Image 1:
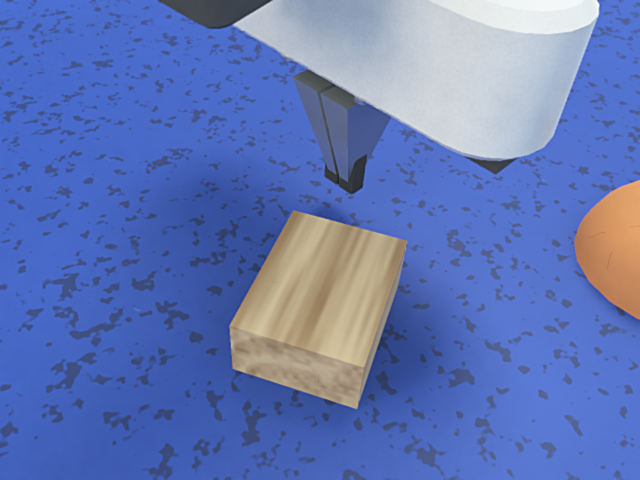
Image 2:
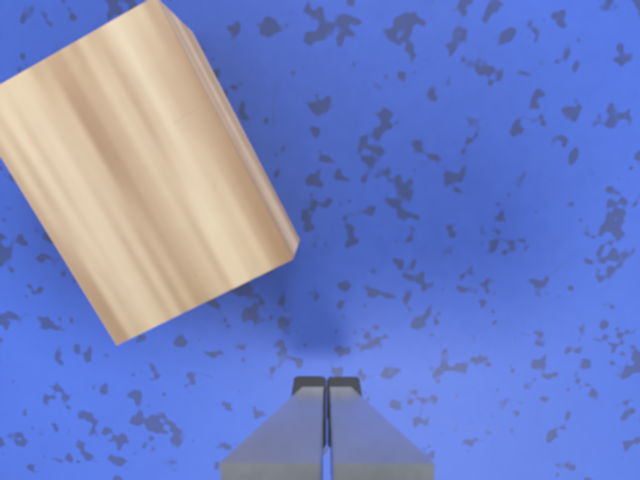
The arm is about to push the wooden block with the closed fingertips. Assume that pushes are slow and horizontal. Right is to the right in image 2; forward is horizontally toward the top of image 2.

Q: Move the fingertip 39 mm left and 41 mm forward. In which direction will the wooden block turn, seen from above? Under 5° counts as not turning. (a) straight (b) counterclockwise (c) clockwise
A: c

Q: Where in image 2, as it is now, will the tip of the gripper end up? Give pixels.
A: (149, 216)
